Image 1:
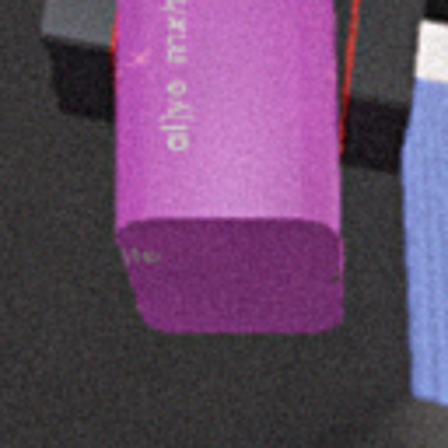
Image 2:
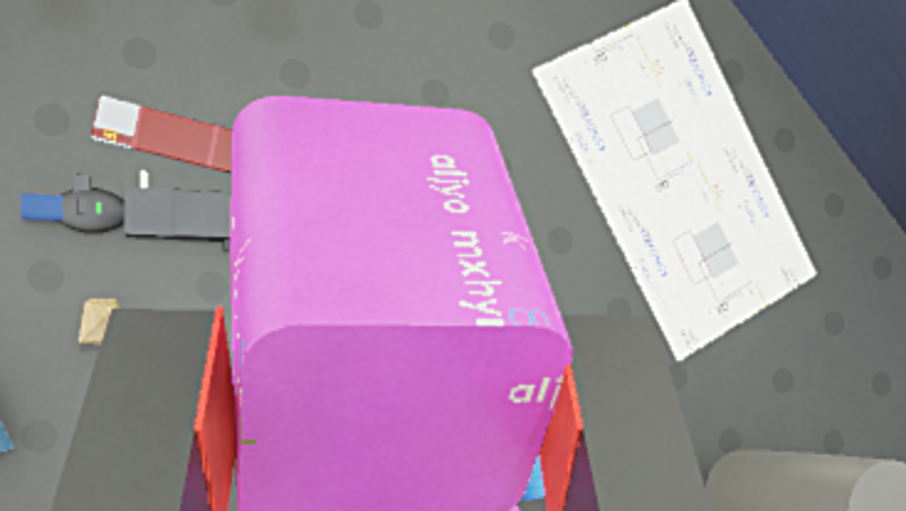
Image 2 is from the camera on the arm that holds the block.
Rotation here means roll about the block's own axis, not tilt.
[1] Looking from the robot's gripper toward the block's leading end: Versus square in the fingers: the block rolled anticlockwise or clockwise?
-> Clockwise
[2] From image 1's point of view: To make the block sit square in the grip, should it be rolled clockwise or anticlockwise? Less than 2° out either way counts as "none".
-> Clockwise
